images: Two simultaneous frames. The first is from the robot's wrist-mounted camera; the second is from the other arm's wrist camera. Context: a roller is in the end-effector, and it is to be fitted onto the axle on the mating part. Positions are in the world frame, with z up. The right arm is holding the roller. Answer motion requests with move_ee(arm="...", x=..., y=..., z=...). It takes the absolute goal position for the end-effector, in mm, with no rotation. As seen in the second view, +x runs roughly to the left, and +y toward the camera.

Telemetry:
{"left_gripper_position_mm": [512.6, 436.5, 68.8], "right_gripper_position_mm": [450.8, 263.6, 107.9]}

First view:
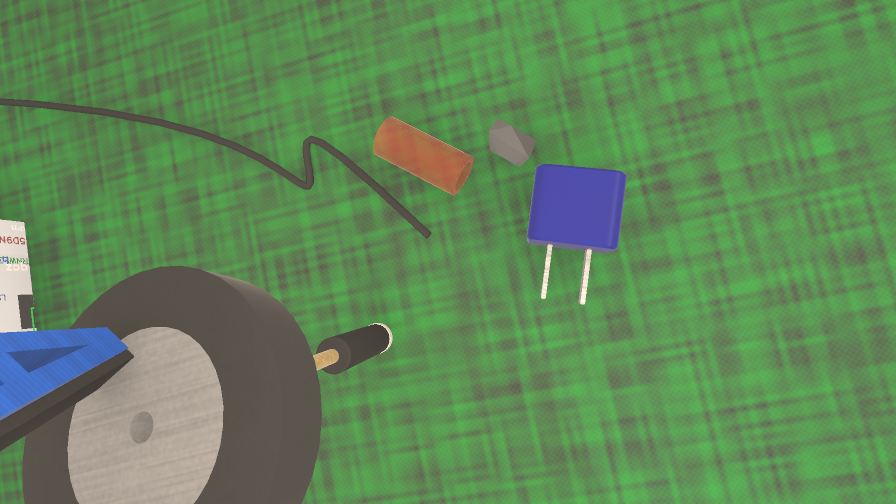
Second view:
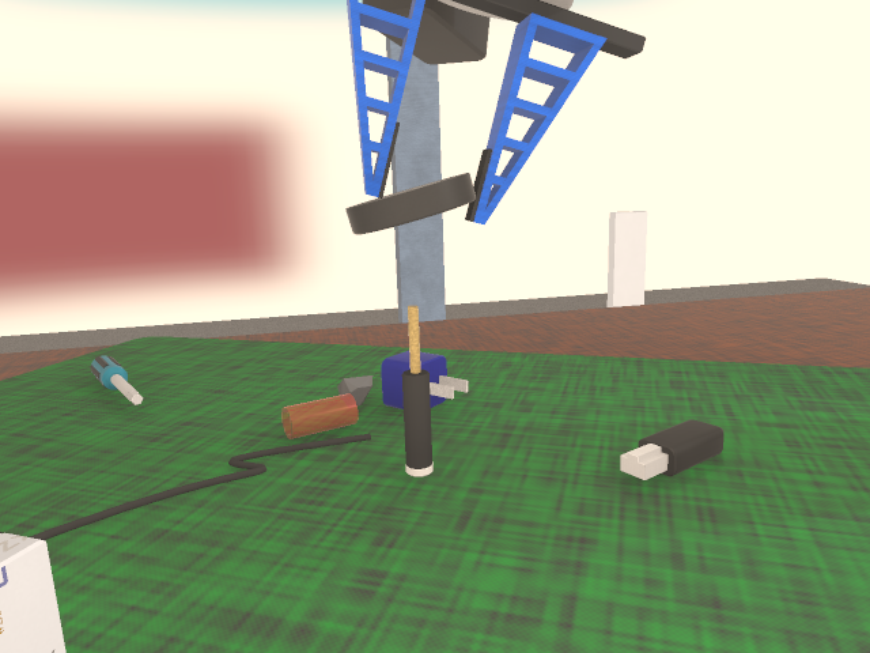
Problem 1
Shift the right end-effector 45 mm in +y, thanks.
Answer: move_ee(arm="right", x=450.8, y=308.6, z=107.9)
